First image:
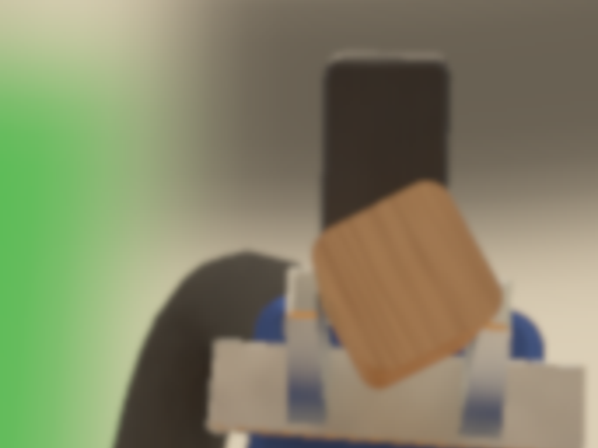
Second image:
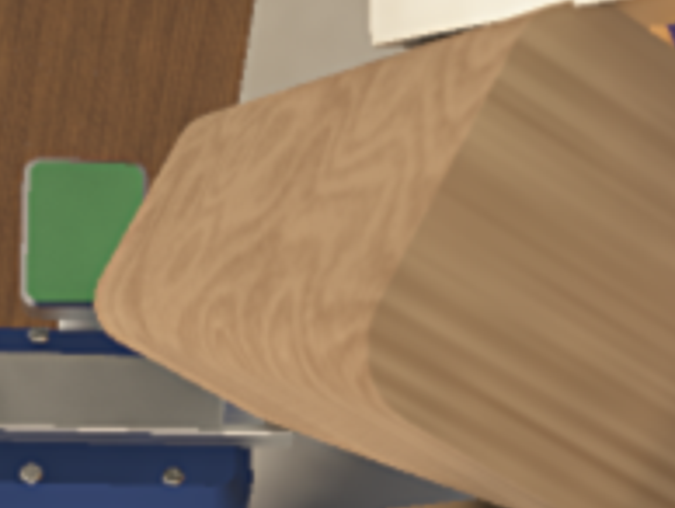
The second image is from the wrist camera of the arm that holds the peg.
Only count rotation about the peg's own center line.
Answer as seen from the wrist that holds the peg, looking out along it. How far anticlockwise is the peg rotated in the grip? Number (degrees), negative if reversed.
-31
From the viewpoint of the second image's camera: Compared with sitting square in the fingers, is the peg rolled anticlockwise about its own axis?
no
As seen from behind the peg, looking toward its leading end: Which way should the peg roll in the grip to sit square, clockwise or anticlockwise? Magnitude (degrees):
anticlockwise, 31 deg
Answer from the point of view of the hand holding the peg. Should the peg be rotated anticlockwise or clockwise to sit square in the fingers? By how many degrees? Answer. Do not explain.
anticlockwise, 31 deg
